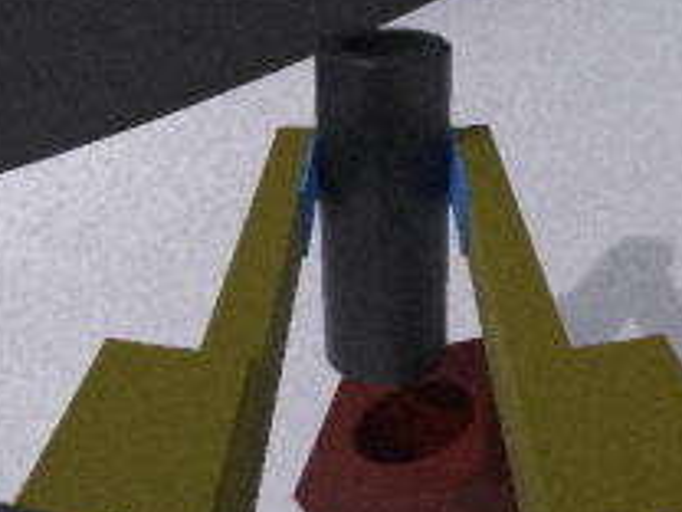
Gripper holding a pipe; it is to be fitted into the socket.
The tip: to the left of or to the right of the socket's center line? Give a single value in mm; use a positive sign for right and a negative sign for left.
2.4
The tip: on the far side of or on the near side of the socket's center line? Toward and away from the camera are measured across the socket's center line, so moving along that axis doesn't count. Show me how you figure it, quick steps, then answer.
Tip at (385, 349), socket at (413, 418)
Gap along the axis ≈ 19.0 mm
Pushed straight in, it lands at (416, 403)
Its miss has a component of 12.9 px to the far side
Scale that way ≈ 2.52 px/mm
Offset = 12.9 / 2.52 = 5.1 mm
Answer: far side
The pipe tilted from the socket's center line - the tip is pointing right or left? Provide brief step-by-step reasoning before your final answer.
Tip at (385, 349)
50 mm back along its center line: (383, 162)
If it were straight, that would be at (295, 173)
The difference has a component of 83.1 px right
At about 4.85 px/mm, that's 83.1 / 4.85 = 17.1 mm
Its rear end leans asin(17.1 / 50) = 20° that way, so its tip points left
Answer: left
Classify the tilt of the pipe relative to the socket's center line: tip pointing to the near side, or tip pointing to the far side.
far side
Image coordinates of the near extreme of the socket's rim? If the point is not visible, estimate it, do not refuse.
(433, 453)
